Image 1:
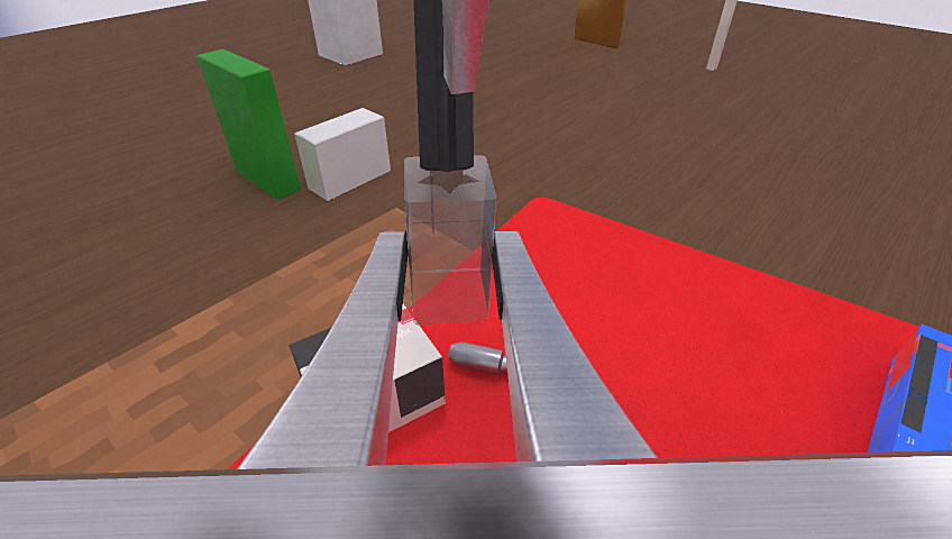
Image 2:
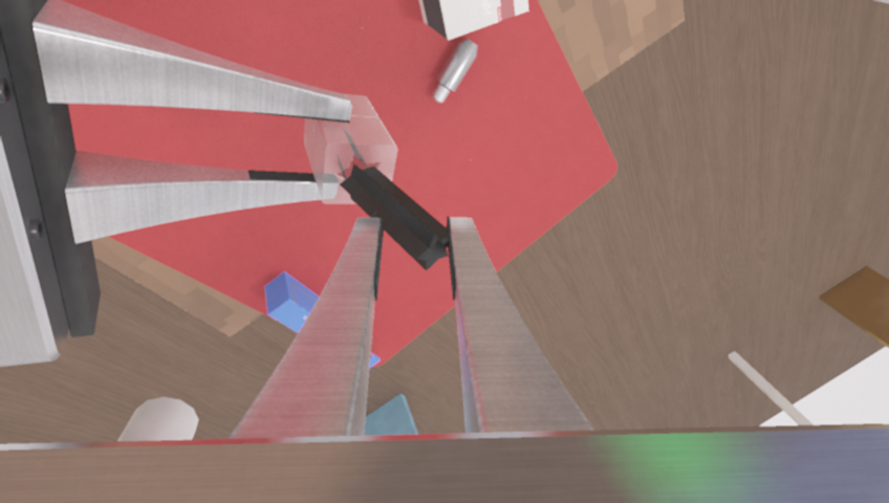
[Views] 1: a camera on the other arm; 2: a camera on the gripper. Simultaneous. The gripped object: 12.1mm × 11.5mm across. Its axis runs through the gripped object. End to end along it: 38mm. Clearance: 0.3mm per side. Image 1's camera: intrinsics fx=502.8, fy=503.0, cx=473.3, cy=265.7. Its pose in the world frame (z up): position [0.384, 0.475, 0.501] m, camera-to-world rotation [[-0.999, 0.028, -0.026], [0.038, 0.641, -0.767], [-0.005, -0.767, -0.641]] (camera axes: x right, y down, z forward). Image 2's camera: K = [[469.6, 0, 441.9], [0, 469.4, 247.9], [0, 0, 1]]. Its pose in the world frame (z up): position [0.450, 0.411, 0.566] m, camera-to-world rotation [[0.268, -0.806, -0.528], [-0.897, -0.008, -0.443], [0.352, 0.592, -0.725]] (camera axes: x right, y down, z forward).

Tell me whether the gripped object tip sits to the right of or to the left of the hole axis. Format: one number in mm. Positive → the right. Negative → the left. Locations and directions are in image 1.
-0.4

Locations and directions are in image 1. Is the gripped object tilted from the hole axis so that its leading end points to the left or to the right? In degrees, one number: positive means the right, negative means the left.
+0.7

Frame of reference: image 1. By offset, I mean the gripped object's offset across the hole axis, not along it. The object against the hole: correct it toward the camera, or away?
away

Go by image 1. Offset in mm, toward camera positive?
1.7 mm

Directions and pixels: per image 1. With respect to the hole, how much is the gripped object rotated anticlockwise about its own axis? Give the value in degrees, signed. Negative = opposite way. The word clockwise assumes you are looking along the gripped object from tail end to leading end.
+2.1

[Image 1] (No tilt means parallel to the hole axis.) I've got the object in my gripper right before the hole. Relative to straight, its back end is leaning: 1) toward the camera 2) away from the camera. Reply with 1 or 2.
2

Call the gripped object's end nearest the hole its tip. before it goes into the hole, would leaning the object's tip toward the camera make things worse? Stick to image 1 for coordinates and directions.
yes

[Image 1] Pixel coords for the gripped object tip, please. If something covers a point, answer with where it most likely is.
(446, 169)

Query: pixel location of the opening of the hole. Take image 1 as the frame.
(448, 177)

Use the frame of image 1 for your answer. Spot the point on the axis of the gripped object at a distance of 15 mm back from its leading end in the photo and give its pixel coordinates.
(444, 100)

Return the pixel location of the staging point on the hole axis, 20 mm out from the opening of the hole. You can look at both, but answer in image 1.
(447, 92)

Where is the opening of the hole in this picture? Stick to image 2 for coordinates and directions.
(359, 175)

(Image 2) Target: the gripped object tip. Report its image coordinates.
(356, 178)

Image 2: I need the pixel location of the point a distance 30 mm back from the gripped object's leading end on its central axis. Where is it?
(418, 235)

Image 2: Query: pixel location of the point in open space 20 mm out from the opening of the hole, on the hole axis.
(376, 212)

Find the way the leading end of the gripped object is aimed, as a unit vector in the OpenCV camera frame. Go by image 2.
[-0.64, -0.57, 0.52]

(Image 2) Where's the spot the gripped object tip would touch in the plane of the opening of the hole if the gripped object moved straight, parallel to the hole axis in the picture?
(354, 173)

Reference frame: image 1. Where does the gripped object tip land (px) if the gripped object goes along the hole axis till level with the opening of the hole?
(446, 180)

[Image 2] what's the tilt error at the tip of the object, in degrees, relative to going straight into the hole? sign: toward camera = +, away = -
+9.7°

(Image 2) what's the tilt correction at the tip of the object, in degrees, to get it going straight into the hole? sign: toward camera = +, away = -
-9.7°
